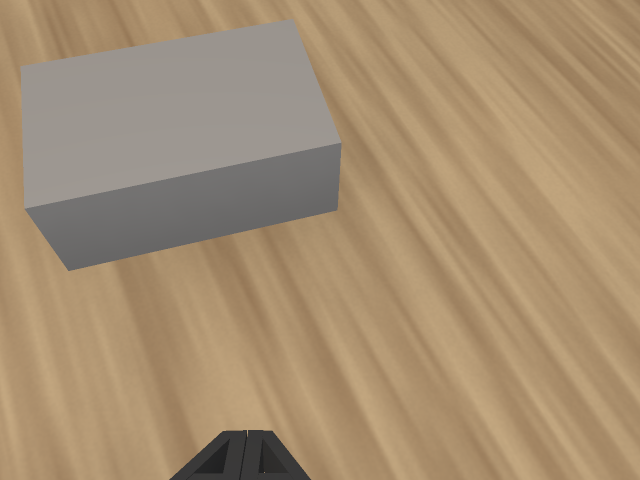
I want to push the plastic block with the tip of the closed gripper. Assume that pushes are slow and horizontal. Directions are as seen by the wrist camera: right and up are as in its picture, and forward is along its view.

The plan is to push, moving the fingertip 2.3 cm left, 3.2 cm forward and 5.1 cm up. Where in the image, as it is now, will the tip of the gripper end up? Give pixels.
(153, 149)

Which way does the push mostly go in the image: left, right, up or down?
up

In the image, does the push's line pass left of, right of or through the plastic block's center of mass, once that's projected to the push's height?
Left of it

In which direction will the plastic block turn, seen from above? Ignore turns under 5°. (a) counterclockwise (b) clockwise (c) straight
b
